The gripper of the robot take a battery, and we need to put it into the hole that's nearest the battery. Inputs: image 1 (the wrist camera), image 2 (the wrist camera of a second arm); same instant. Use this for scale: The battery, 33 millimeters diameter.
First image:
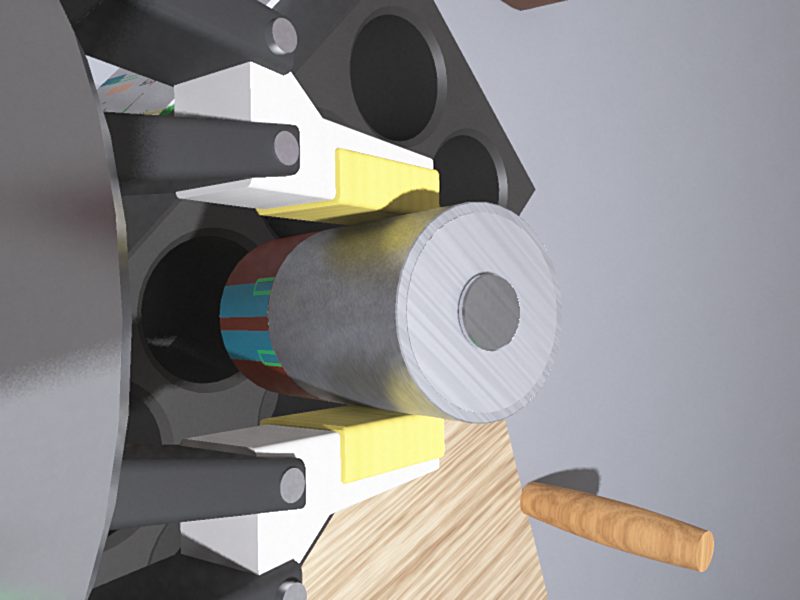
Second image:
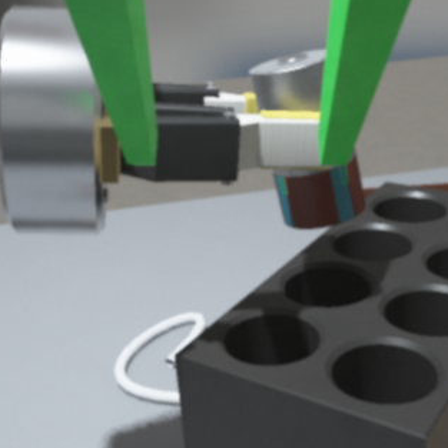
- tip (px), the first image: (292, 316)
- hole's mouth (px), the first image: (215, 310)
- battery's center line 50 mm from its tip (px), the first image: (440, 313)
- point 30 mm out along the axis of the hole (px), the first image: (291, 322)
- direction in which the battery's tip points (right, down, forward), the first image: [-0.58, 0.03, 0.81]
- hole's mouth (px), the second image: (327, 283)
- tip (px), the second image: (324, 213)
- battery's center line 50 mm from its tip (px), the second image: (298, 90)
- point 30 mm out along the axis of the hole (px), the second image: (326, 216)
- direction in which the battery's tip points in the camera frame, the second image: [0.23, 0.90, 0.36]
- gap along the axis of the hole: 31.0 mm
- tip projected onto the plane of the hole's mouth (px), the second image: (325, 281)
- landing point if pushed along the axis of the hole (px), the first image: (213, 305)
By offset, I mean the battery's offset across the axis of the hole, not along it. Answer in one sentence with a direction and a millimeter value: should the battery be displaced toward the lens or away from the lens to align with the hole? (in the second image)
It should be displaced 1.2 mm toward the lens.
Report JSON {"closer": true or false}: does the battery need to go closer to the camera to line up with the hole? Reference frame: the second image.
{"closer": true}
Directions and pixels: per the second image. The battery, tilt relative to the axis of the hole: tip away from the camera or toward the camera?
toward
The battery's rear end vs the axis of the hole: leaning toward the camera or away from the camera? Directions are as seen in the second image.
away
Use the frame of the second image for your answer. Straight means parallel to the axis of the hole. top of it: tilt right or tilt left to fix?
right
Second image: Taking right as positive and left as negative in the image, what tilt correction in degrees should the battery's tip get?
-10°
